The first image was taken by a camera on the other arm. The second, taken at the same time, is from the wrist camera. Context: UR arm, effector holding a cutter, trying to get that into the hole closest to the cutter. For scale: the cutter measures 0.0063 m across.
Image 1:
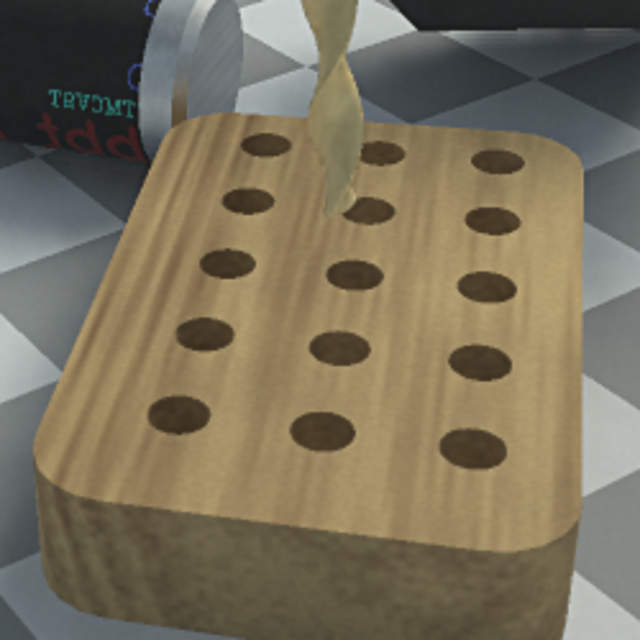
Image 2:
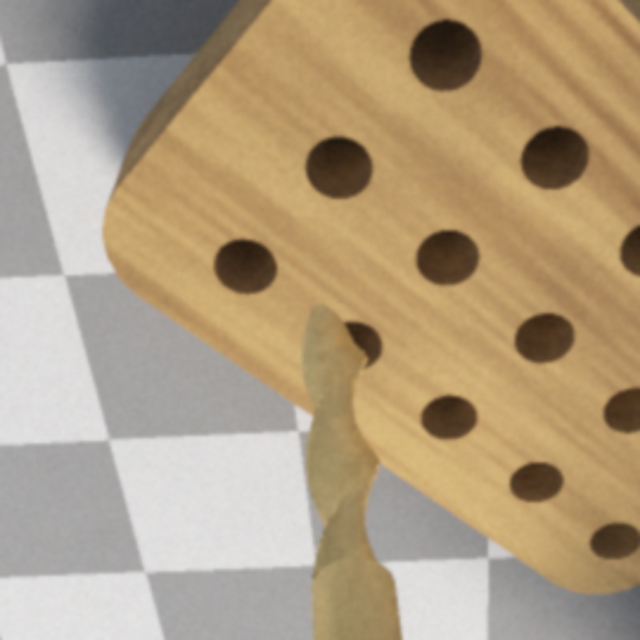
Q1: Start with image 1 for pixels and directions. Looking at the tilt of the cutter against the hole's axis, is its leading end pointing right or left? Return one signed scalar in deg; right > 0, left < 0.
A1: 4.2

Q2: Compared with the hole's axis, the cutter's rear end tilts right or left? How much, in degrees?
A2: left, 4.2°

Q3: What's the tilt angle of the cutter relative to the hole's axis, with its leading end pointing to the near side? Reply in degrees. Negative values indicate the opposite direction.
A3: 2.3

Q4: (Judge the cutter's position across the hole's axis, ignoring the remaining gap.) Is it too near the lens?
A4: No

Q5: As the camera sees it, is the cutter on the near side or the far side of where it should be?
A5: the far side

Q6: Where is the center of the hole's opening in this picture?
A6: (322, 431)

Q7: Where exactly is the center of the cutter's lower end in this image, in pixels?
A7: (339, 205)

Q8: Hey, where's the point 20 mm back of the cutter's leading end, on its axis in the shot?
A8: (331, 43)

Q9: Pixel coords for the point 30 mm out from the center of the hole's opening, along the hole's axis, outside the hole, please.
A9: (329, 223)

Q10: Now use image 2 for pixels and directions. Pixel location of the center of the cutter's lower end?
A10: (331, 329)

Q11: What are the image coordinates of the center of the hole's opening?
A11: (339, 168)

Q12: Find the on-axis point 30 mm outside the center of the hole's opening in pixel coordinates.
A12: (331, 306)

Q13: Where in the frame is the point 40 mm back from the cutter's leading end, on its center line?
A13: (357, 628)

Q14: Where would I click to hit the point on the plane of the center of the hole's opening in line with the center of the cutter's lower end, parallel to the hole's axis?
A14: (339, 179)

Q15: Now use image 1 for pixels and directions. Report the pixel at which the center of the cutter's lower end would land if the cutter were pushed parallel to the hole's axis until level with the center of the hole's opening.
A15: (331, 427)

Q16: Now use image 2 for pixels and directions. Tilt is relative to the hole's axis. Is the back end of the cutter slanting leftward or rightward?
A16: It slants rightward.

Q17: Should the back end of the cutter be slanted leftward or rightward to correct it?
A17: It should be slanted leftward.
